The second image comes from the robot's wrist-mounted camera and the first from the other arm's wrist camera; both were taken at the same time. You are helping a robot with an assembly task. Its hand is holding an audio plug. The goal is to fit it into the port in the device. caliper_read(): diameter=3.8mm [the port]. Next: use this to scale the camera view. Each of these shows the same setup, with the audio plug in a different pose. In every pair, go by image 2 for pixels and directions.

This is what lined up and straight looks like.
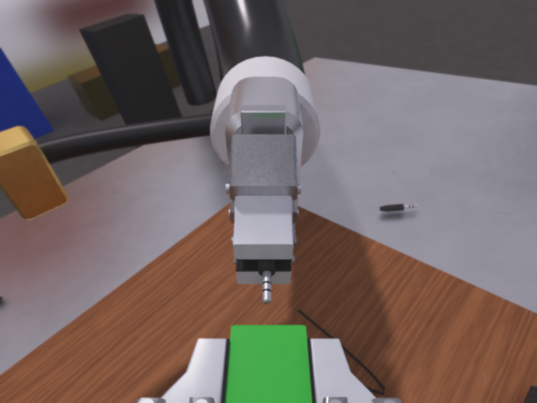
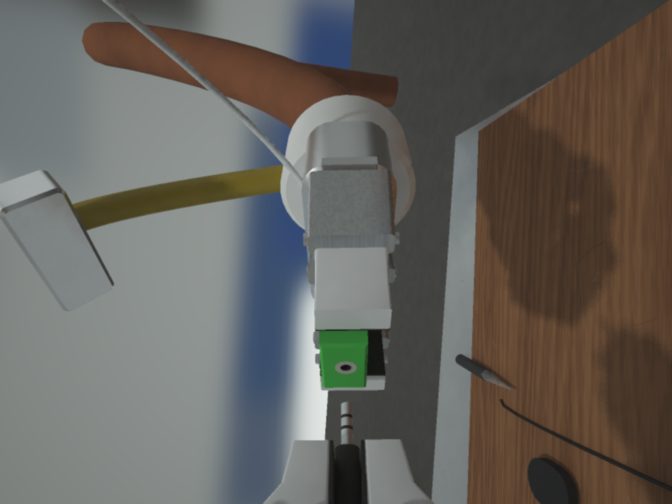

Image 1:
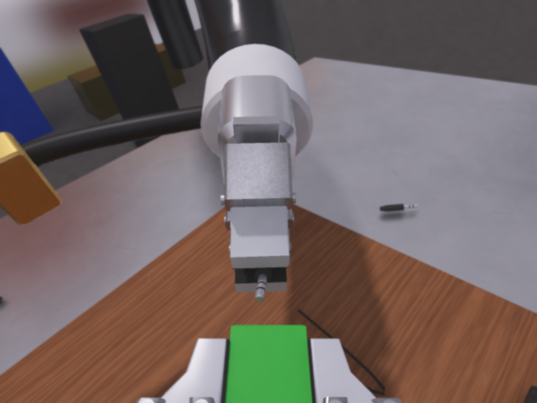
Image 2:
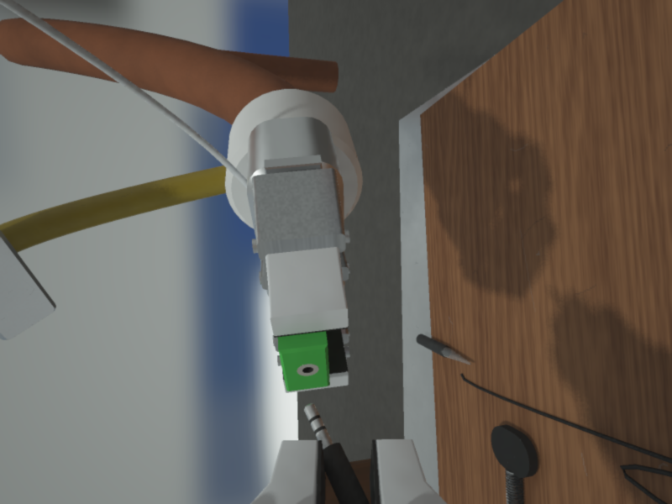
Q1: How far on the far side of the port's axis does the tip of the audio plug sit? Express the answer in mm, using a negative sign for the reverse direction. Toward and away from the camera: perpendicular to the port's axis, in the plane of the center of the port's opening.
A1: -2.9
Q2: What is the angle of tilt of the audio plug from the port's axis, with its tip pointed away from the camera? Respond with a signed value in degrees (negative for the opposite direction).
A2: -5
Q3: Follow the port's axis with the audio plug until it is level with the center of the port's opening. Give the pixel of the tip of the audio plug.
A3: [305, 365]
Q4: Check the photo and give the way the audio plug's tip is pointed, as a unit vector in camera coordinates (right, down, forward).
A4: [-0.45, -0.67, 0.58]

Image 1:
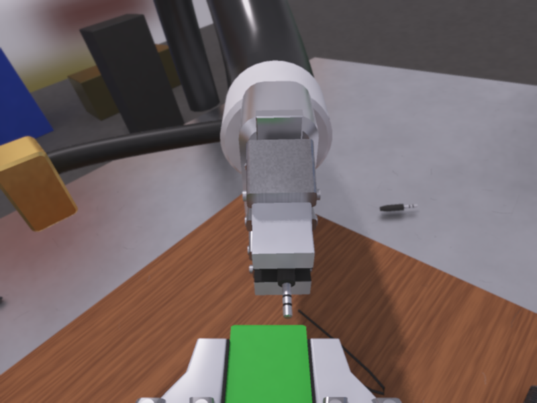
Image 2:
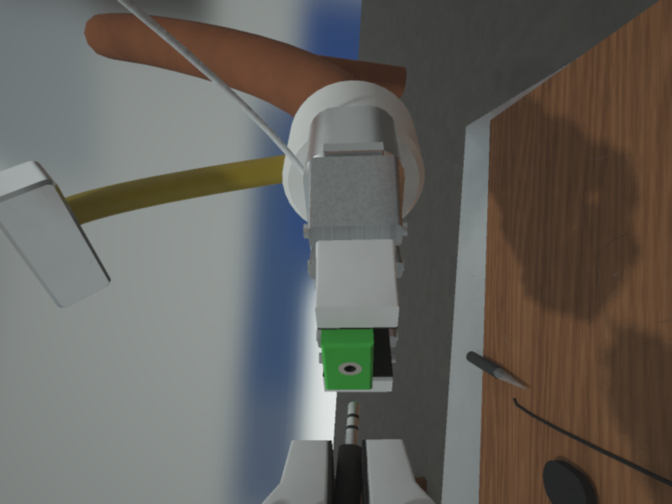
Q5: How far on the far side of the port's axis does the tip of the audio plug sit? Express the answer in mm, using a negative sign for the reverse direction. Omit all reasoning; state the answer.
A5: 7.9
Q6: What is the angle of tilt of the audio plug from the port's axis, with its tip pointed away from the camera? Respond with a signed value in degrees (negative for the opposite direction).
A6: 0
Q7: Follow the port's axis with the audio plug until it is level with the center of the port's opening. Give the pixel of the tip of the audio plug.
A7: [353, 382]
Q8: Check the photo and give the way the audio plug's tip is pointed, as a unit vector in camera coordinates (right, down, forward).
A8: [0.10, -0.67, 0.73]

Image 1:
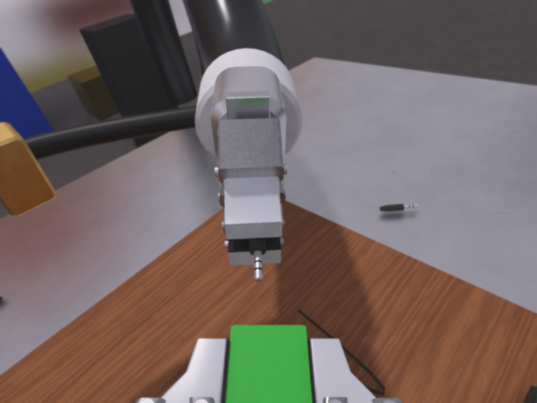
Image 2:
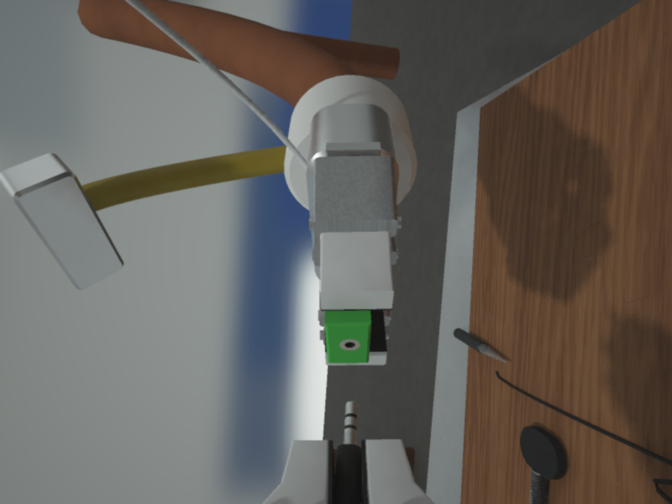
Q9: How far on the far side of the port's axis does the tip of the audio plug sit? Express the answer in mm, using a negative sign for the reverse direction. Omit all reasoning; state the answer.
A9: -3.4
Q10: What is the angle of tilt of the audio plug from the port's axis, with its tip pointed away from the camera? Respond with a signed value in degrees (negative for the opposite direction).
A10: 2
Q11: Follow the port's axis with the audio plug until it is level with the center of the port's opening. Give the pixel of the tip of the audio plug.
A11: [350, 339]
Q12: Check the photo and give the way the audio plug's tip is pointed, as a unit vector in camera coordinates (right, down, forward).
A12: [0.07, -0.68, 0.73]

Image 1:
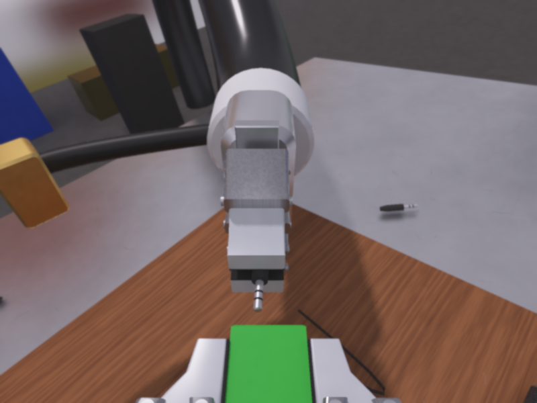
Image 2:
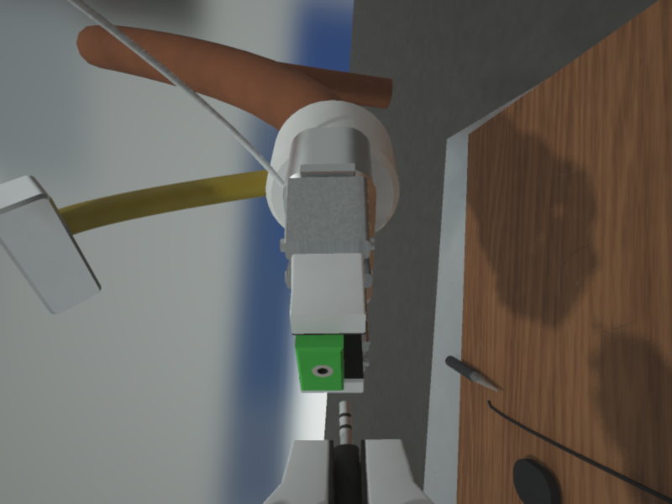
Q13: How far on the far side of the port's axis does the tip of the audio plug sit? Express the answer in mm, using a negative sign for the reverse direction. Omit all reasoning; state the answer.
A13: -4.0
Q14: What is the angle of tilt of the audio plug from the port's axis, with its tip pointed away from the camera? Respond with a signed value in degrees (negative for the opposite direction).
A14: -2
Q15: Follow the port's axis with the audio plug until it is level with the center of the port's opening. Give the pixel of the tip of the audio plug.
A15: [344, 364]
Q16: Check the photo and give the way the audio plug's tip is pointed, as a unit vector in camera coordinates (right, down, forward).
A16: [-0.02, -0.70, 0.71]
